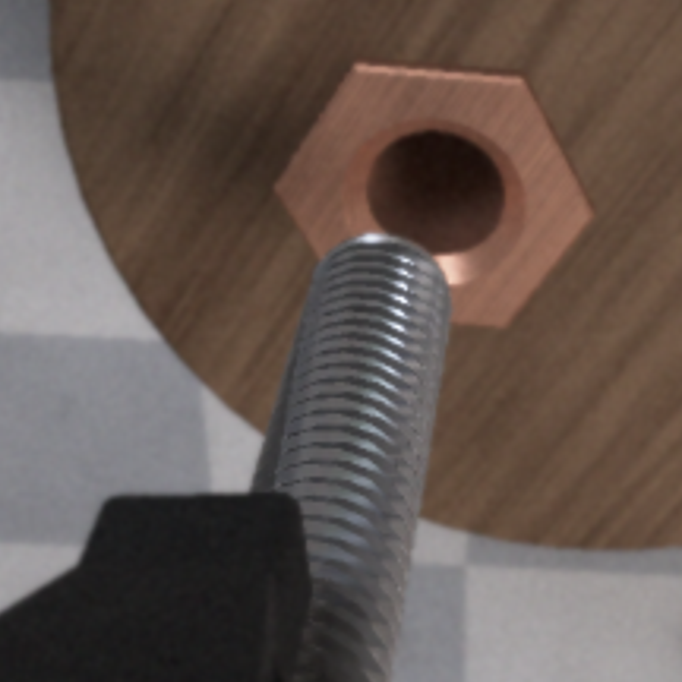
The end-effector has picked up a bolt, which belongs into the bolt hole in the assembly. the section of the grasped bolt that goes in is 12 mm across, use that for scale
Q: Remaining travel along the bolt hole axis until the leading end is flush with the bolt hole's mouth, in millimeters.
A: 15.8 mm

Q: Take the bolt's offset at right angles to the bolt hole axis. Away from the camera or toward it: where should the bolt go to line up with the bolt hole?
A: Toward it

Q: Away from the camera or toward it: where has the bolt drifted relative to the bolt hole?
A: Away from it

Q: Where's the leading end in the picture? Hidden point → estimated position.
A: [382, 292]

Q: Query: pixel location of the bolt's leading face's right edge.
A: [449, 308]

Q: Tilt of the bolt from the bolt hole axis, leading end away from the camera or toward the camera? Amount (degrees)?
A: 0°

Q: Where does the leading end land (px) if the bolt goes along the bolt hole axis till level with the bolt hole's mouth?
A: [403, 205]

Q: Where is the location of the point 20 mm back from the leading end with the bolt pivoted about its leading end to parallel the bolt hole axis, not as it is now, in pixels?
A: [349, 428]

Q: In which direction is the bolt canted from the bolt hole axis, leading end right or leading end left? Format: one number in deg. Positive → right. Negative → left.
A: 0

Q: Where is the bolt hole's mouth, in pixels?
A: [433, 204]

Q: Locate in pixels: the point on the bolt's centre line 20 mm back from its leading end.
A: [351, 428]

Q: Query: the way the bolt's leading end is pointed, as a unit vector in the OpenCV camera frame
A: [0.03, -0.56, 0.83]
